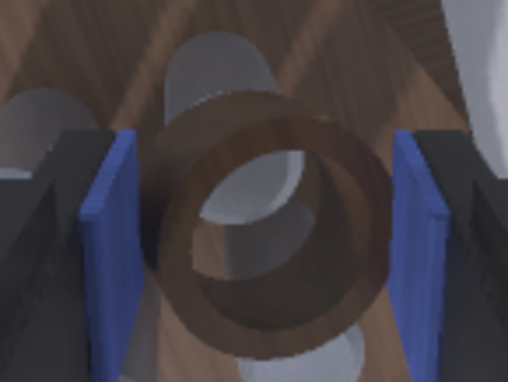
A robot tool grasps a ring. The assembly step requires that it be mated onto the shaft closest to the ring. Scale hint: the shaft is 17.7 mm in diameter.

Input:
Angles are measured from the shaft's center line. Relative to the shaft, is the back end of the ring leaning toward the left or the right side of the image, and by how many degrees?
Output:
Toward the right side, 13 degrees
